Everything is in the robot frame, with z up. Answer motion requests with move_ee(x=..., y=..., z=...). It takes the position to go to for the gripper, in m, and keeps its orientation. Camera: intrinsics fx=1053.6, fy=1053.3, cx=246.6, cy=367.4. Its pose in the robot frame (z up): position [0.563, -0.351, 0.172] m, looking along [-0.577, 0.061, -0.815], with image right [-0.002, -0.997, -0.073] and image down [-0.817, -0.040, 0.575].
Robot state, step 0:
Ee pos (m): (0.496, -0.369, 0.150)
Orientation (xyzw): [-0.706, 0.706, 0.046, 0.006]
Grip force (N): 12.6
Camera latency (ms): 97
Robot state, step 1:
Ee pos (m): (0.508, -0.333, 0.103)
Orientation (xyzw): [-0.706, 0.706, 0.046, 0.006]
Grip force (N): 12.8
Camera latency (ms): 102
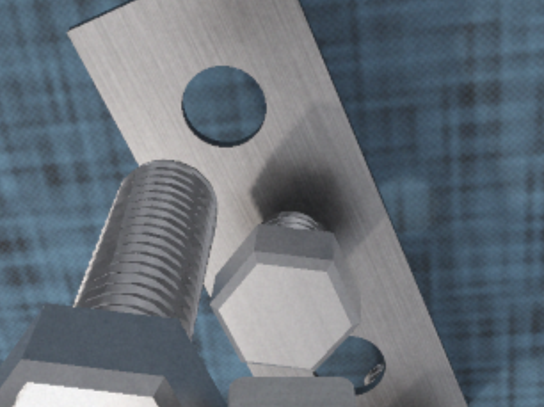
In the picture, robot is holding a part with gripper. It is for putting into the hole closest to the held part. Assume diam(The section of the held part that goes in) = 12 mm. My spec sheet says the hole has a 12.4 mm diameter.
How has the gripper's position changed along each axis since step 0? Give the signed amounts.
(0.012, 0.036, -0.047)
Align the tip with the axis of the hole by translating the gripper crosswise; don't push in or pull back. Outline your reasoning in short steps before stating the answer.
Now at (0.508, -0.333, 0.103)
Move by (-0.002, -0.003, 0.000)
x: 0.508 - 0.002 = 0.506
y: -0.333 - 0.003 = -0.336
z: 0.103 + 0.000 = 0.103
So: move_ee(x=0.506, y=-0.336, z=0.103)
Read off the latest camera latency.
102 ms
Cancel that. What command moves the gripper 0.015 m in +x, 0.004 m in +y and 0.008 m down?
move_ee(x=0.523, y=-0.329, z=0.095)
